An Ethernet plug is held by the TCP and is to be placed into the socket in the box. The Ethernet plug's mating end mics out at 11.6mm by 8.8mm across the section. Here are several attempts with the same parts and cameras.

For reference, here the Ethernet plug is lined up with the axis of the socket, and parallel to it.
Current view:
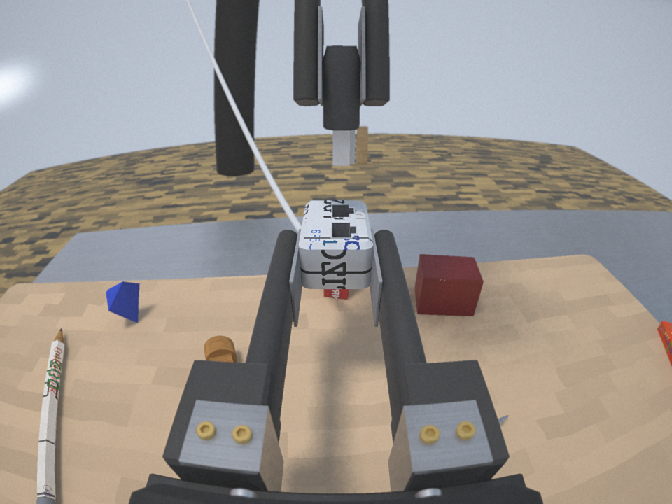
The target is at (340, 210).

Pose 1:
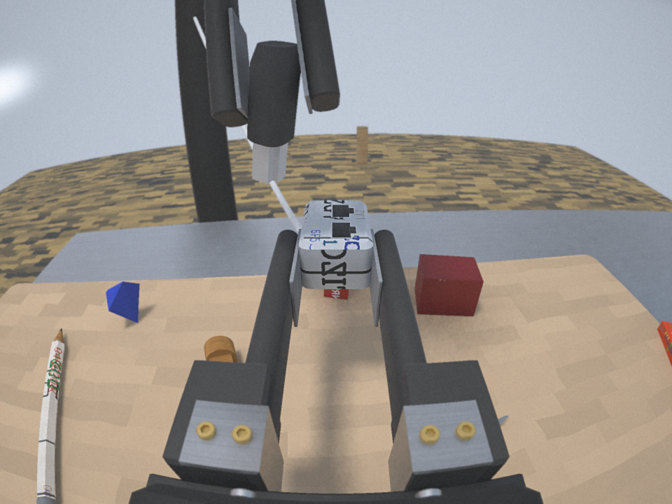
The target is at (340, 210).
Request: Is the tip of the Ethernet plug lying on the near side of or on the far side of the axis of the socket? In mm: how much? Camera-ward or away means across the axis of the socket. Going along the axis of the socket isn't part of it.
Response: near side, 18.5 mm
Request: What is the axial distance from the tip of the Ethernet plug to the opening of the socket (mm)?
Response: 24.6 mm

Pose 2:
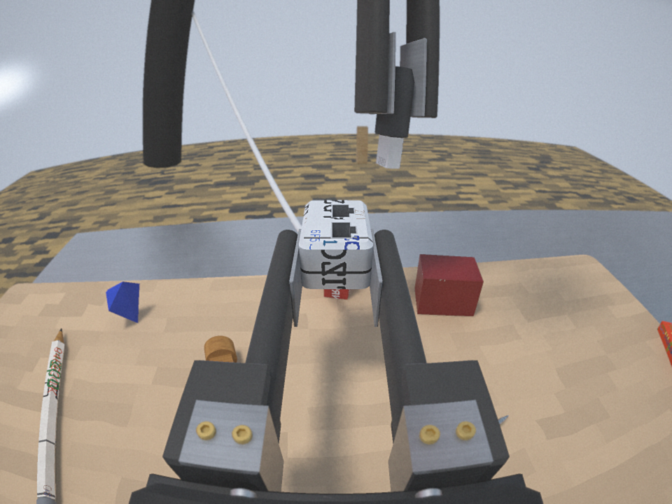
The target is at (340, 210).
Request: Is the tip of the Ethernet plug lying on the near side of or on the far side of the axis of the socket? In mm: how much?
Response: far side, 22.2 mm
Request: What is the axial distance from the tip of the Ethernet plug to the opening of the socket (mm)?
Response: 14.1 mm

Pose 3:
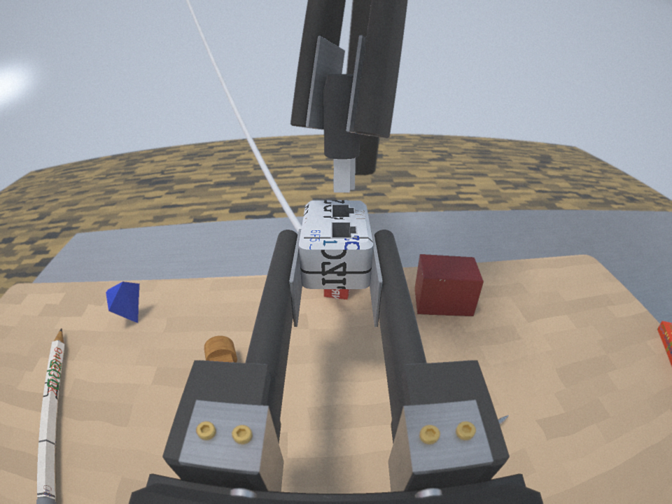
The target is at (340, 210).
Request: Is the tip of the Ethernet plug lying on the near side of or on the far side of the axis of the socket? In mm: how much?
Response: 0.0 mm
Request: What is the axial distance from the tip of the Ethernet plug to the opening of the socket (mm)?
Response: 11.1 mm

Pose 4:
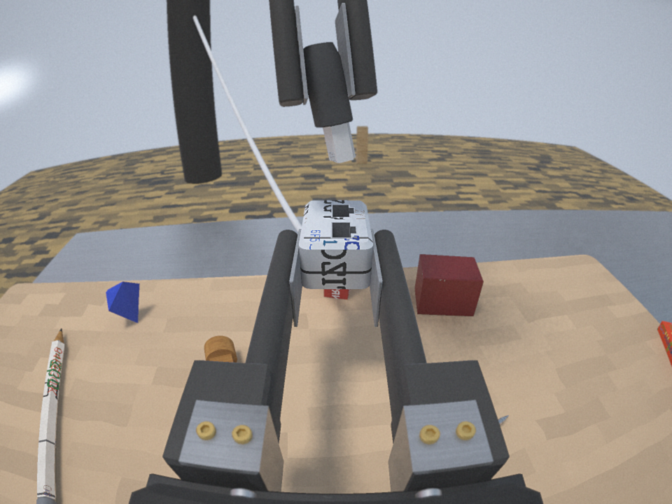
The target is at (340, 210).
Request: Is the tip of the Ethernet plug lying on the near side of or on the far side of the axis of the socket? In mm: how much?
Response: near side, 2.3 mm
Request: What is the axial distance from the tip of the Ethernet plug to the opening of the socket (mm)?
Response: 24.1 mm
